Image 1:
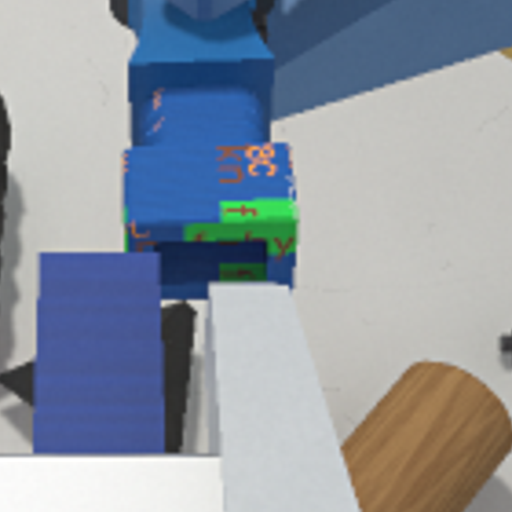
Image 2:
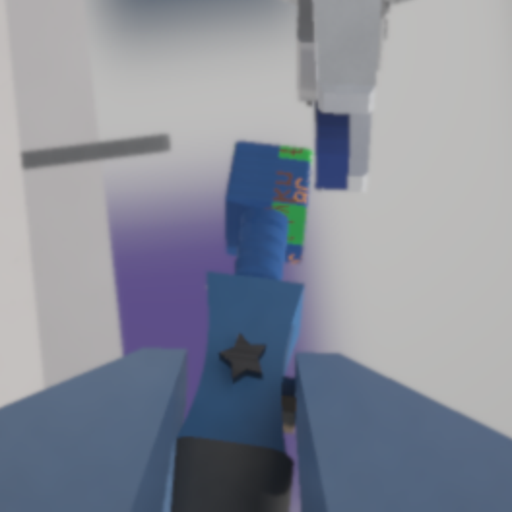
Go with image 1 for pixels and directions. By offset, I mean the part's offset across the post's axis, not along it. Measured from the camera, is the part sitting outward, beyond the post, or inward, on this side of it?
Outward

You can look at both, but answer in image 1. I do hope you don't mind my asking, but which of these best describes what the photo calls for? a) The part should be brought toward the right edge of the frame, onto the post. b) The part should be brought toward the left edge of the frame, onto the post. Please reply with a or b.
b

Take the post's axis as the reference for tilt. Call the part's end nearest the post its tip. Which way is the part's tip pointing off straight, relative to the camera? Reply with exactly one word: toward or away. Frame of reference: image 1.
toward

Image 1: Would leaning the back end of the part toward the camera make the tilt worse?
No
